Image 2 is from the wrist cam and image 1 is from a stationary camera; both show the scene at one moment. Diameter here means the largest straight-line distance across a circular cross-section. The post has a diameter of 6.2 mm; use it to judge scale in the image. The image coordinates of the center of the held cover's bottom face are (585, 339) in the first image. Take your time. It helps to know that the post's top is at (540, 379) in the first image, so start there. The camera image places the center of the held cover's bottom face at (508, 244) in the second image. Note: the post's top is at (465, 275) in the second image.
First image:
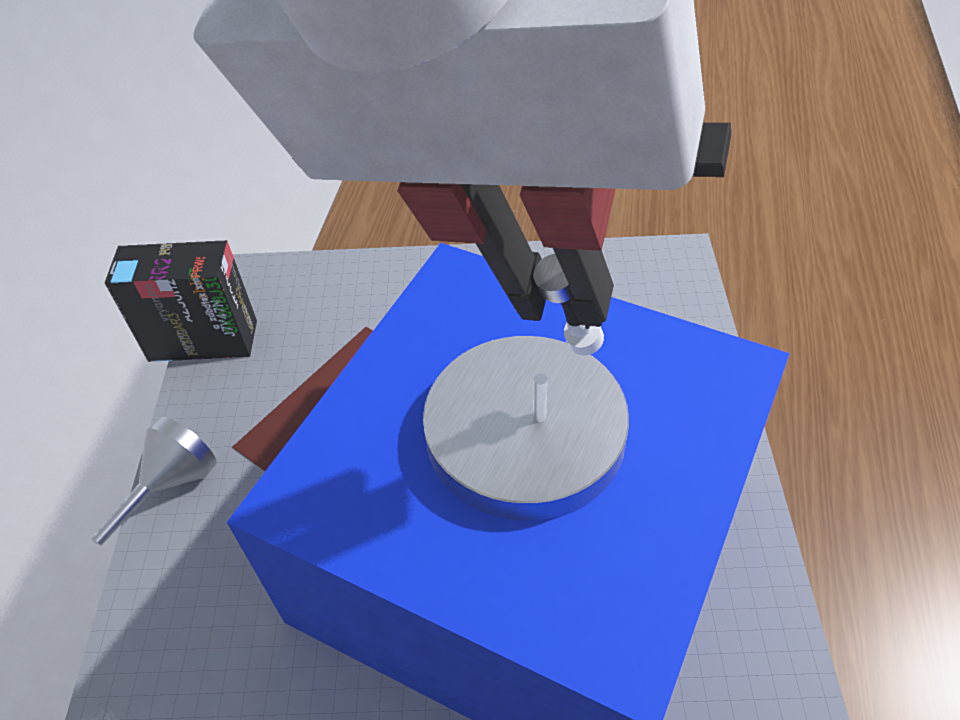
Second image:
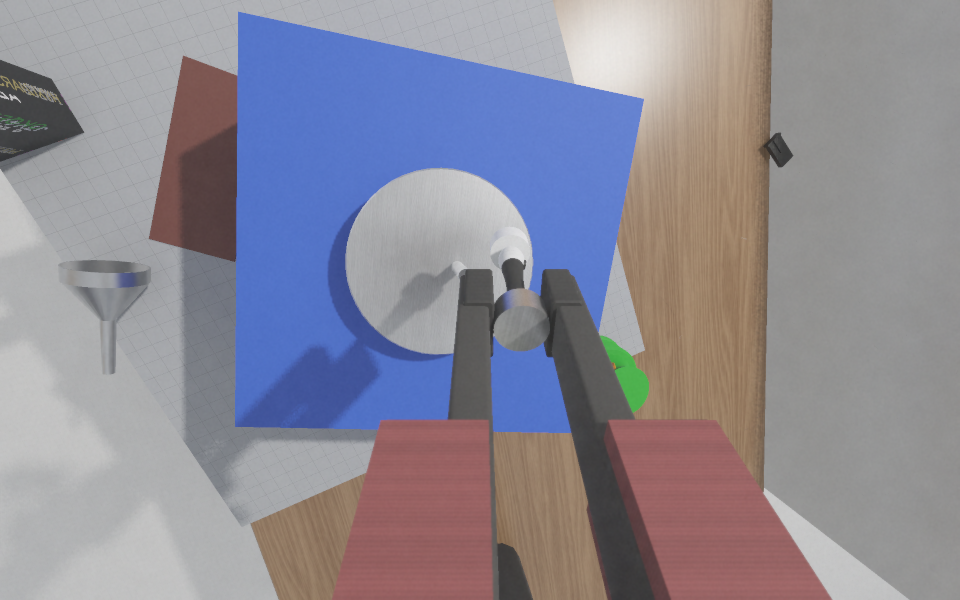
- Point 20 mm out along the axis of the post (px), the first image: (541, 350)
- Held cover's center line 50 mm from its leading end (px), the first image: (560, 284)
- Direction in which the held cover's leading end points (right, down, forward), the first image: [0.31, 0.40, 0.86]
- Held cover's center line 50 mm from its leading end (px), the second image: (518, 310)
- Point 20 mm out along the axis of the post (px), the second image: (472, 283)
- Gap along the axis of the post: 15.7 mm
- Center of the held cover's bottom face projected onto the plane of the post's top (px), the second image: (500, 241)
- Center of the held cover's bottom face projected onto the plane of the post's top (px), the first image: (583, 362)
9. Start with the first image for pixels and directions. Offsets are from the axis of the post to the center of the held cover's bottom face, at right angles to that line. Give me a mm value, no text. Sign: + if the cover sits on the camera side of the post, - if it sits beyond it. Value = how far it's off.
-11.2
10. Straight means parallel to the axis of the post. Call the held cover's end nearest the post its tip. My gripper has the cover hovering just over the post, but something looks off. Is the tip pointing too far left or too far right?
Too far right.
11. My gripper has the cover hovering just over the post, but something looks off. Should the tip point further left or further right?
Further left.
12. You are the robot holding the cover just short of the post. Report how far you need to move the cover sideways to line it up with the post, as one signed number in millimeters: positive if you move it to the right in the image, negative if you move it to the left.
-18.9 mm
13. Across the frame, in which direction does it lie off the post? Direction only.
right
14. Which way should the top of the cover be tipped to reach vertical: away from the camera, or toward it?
away
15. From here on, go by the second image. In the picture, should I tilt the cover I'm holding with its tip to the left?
Yes
